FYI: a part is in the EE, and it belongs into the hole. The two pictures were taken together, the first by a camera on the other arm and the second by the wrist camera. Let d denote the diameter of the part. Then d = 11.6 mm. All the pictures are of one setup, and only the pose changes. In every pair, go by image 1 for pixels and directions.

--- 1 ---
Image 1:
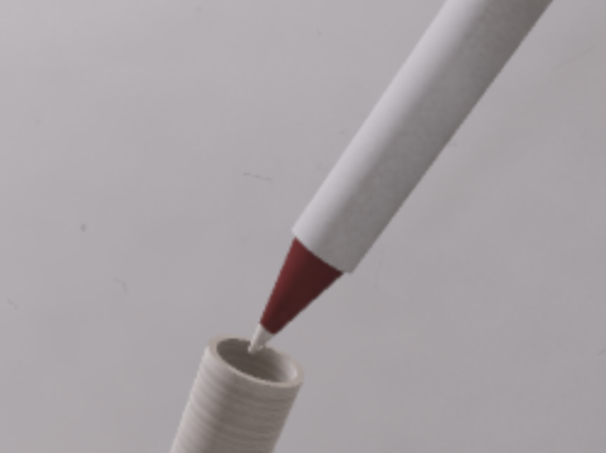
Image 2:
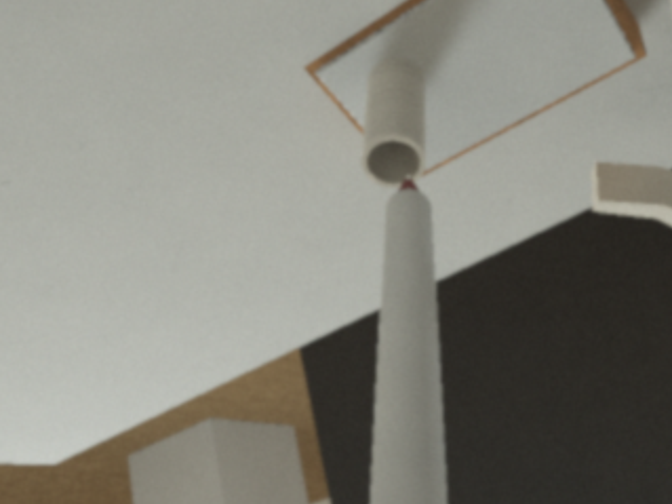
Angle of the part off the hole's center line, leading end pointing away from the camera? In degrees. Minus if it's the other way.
-3

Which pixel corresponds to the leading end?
[251, 352]

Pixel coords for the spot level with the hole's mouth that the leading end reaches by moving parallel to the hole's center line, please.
[245, 367]

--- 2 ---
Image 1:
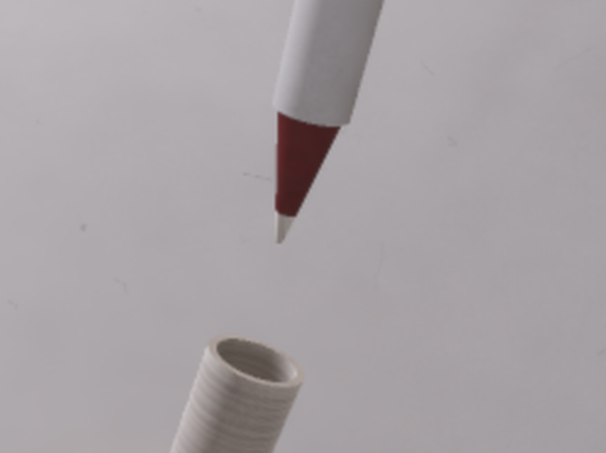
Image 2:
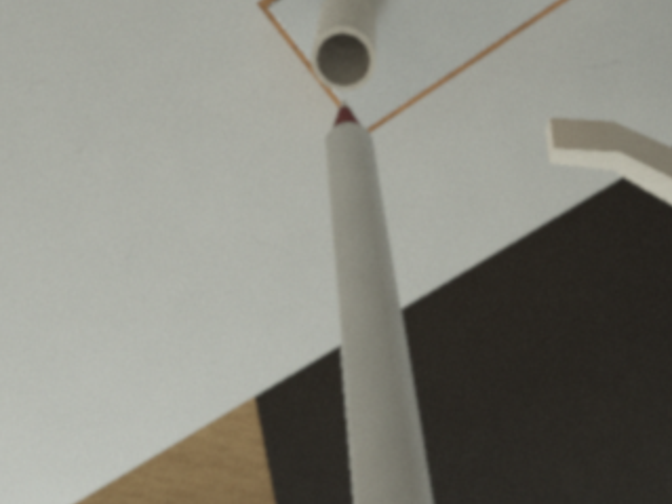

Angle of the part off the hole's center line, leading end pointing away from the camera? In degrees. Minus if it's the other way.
7

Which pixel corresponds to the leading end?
[278, 242]

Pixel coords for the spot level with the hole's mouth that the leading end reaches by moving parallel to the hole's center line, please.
[236, 356]

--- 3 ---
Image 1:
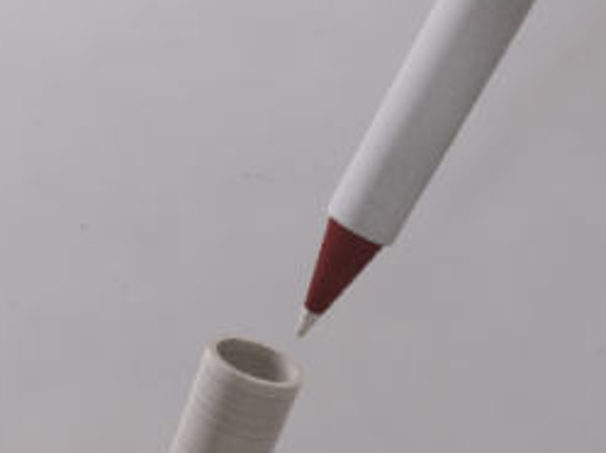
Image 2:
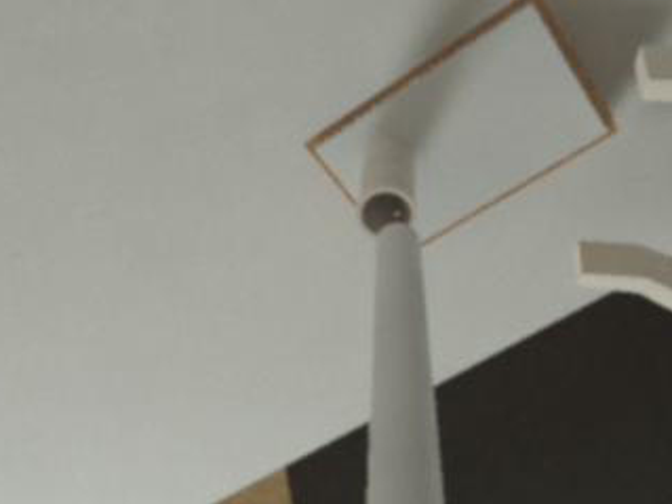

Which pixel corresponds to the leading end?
[298, 335]

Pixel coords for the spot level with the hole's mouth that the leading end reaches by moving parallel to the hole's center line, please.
[282, 375]
